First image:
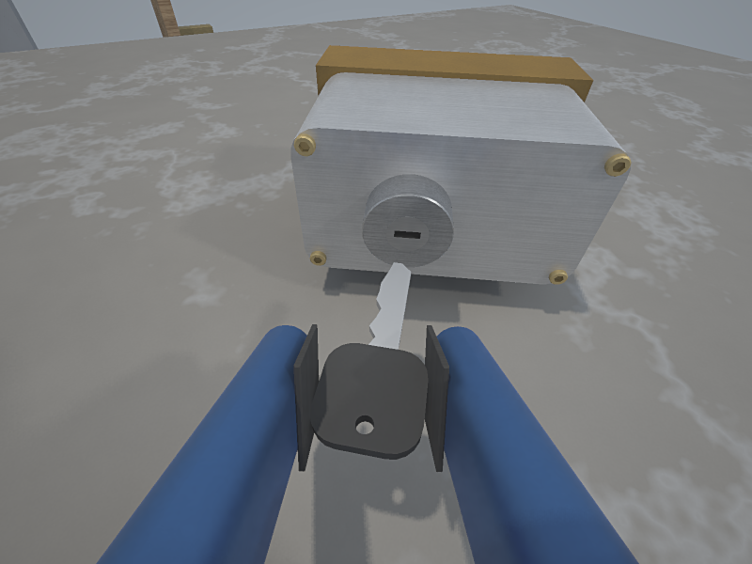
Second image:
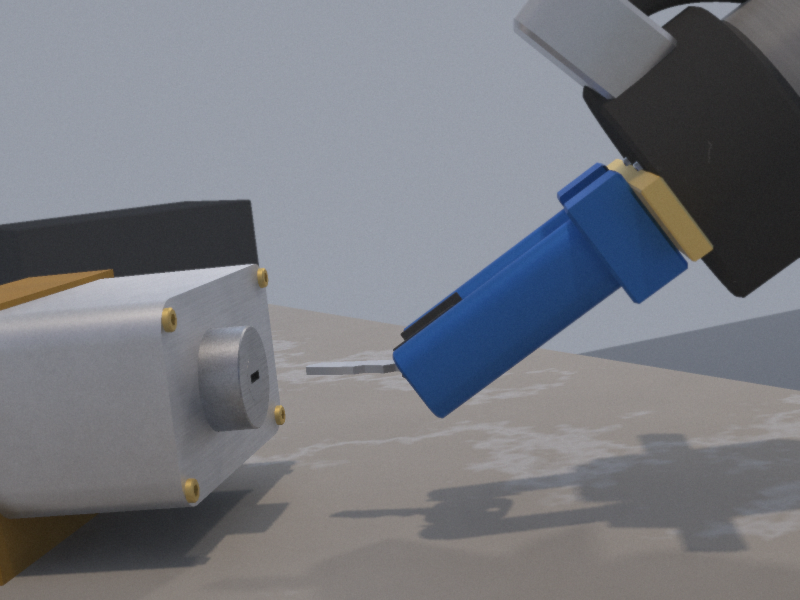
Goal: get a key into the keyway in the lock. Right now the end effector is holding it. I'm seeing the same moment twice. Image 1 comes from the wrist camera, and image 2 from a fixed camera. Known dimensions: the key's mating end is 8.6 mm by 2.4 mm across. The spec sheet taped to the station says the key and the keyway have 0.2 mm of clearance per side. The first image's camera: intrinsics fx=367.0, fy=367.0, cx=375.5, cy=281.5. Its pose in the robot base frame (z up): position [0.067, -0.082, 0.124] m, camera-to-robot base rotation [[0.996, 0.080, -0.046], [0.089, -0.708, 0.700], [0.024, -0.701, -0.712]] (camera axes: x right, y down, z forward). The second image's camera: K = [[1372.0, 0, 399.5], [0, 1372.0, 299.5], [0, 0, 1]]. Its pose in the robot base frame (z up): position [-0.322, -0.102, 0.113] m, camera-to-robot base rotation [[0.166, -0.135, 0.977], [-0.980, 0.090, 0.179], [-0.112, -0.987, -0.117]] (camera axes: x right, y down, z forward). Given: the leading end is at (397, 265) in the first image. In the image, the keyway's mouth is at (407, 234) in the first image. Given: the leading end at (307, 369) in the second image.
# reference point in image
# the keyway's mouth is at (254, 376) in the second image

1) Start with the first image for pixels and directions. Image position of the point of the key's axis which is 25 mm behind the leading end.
(384, 332)
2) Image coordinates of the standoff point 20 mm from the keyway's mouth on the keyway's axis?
(405, 275)
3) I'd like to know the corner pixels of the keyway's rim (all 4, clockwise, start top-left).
(394, 230), (421, 232), (420, 238), (393, 236)
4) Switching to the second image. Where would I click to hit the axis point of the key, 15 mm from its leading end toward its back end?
(355, 367)
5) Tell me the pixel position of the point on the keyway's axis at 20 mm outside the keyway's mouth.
(319, 371)
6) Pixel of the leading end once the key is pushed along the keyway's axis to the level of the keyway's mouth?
(252, 374)
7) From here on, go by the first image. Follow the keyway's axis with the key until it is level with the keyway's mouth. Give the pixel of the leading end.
(400, 231)
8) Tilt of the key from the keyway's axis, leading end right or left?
right
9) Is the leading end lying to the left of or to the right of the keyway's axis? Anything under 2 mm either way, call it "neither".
left
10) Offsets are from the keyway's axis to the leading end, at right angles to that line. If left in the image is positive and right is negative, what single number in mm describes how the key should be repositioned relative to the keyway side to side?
-2.5 mm
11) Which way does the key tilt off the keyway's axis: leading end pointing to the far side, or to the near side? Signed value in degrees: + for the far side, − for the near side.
-1.3
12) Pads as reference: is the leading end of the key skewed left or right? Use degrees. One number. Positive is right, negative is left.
+10.3
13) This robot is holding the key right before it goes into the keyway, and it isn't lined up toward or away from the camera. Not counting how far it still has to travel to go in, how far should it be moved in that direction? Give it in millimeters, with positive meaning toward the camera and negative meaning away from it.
-1.2 mm
